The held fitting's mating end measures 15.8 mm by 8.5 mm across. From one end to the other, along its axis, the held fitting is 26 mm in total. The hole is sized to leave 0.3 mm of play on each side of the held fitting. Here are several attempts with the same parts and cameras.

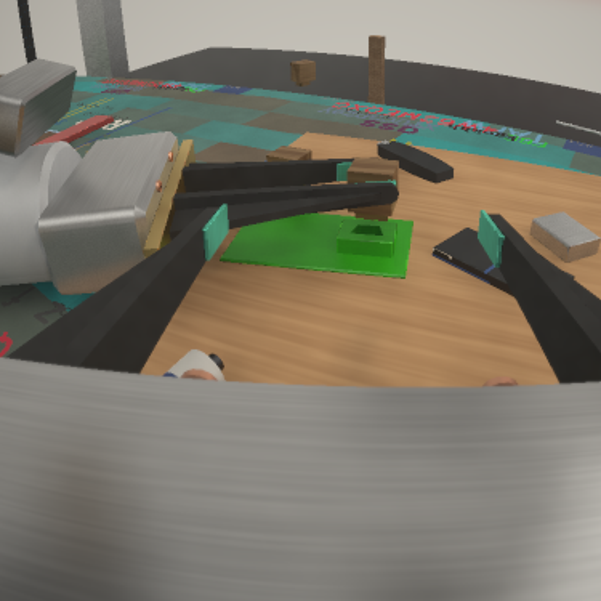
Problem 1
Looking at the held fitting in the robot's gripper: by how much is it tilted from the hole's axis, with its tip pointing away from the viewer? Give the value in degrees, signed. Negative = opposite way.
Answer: 0.0

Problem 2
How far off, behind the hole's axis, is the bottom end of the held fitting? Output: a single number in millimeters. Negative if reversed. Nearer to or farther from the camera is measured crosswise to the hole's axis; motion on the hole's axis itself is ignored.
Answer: -0.3

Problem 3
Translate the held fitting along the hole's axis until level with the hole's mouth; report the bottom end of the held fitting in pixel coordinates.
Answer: [372, 230]

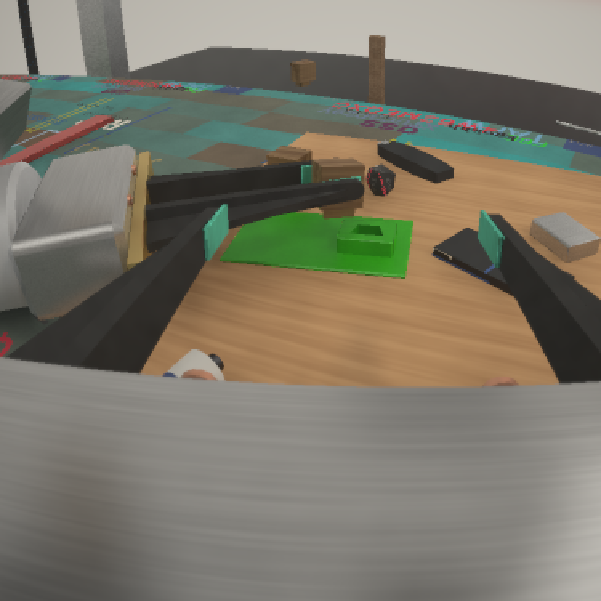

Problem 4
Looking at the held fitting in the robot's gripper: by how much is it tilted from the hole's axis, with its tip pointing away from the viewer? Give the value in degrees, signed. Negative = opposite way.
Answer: -10.7

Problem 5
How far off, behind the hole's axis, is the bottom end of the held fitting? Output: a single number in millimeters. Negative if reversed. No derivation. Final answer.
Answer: +1.4

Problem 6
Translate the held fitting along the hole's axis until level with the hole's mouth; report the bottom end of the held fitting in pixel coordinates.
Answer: [336, 228]
